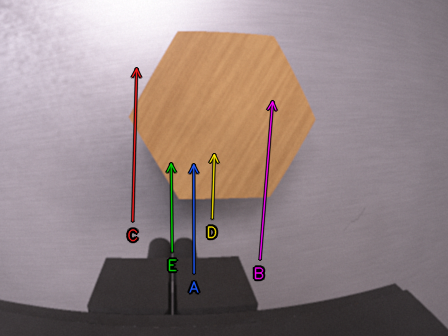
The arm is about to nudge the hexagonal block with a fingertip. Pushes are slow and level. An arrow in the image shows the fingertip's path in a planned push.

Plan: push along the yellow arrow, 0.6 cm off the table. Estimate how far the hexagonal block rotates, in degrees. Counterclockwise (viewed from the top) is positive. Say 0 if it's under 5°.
0
